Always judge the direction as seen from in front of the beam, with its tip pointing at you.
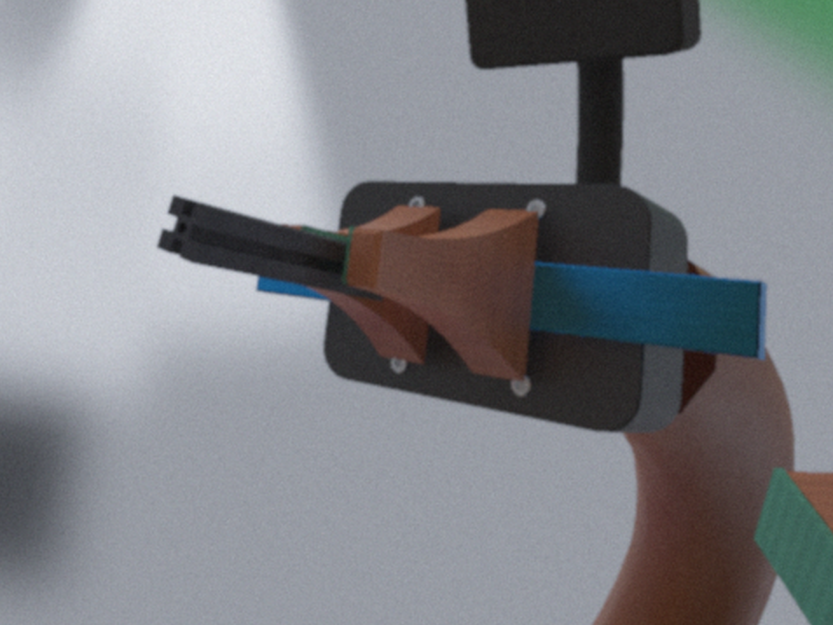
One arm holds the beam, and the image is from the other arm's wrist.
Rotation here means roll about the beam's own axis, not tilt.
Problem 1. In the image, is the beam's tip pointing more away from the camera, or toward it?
toward

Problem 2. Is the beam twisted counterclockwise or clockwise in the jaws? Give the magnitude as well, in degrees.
clockwise, 12 degrees
